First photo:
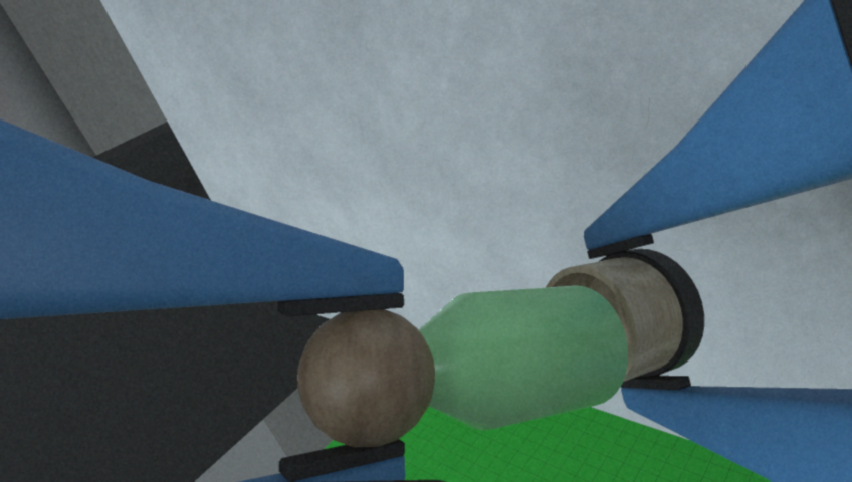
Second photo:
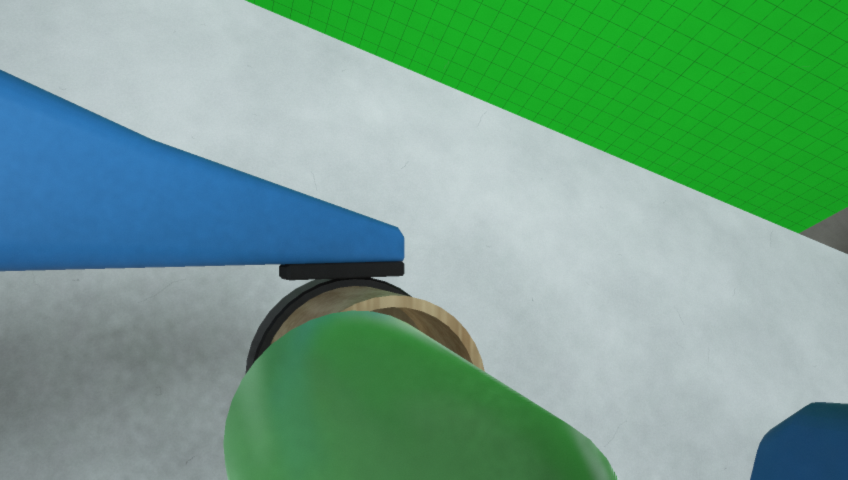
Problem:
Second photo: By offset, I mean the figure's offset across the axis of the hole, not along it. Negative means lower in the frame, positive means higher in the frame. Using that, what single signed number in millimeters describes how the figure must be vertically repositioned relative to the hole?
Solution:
-2.3 mm
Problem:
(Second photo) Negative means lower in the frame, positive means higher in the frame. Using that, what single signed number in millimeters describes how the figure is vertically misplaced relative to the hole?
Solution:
+2.3 mm
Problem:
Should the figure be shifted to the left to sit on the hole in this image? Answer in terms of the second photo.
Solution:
No
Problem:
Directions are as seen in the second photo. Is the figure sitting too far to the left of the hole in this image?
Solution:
Yes
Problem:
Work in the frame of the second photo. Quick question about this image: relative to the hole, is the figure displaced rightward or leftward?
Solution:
It's displaced leftward.
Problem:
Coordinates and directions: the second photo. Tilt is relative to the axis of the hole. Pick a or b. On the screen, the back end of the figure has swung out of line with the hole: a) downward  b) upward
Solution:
a
